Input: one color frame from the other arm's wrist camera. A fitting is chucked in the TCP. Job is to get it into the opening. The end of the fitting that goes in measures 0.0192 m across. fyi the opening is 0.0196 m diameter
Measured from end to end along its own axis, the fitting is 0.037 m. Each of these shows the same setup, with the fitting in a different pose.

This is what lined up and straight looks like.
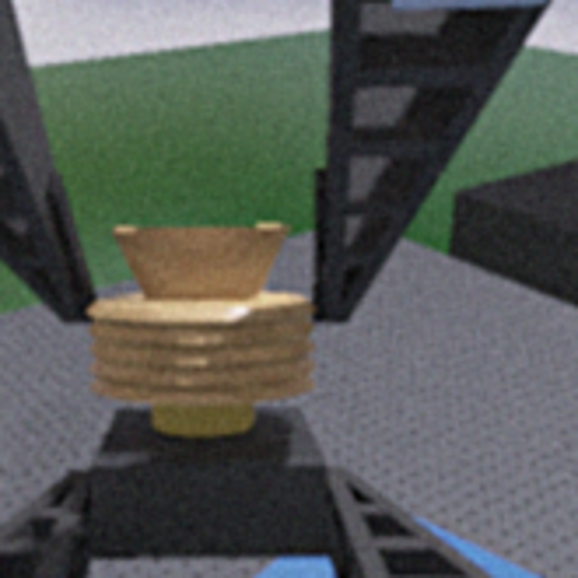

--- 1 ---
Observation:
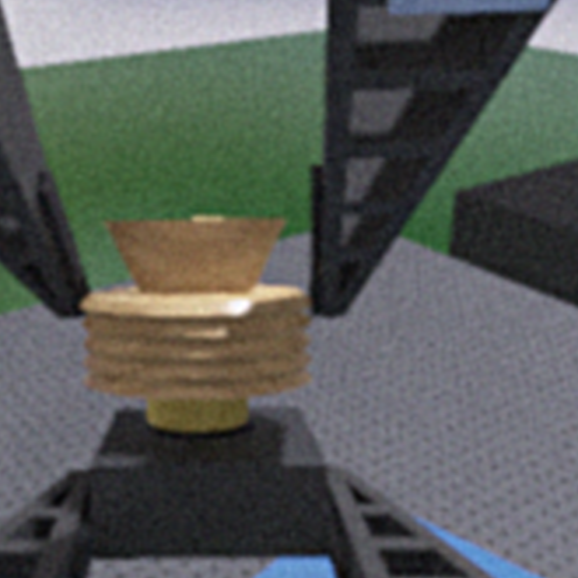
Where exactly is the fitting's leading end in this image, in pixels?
(198, 419)

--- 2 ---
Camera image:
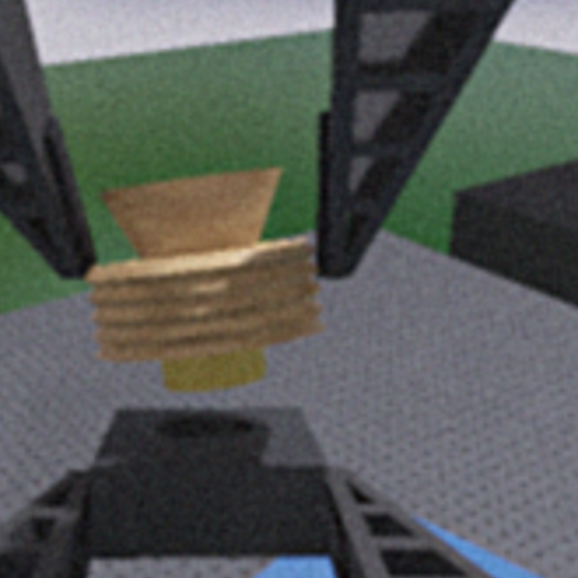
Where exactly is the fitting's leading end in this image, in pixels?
(215, 382)

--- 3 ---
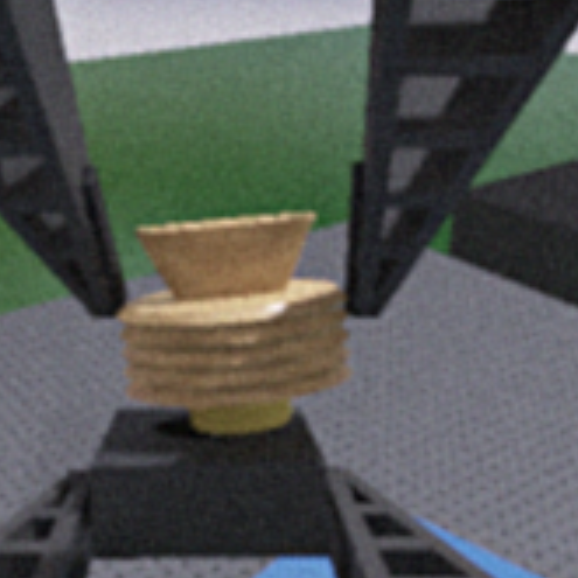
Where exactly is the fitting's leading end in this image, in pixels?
(241, 419)

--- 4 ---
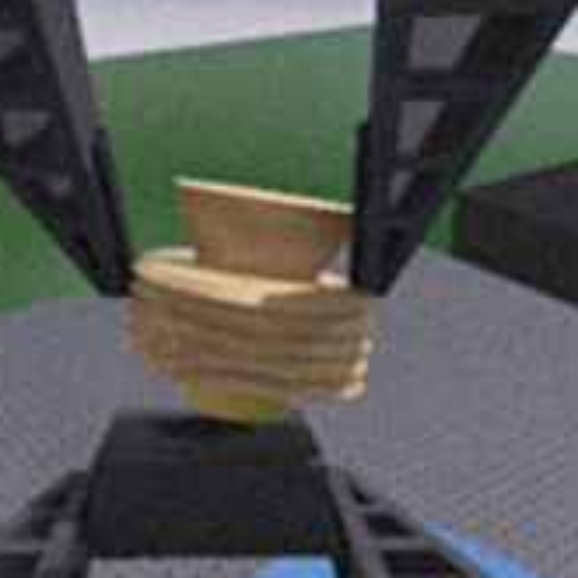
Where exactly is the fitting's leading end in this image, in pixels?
(234, 404)

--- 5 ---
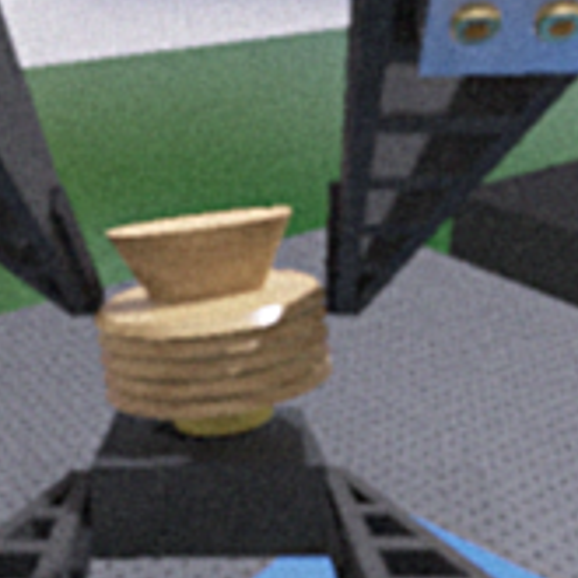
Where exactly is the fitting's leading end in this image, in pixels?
(223, 416)
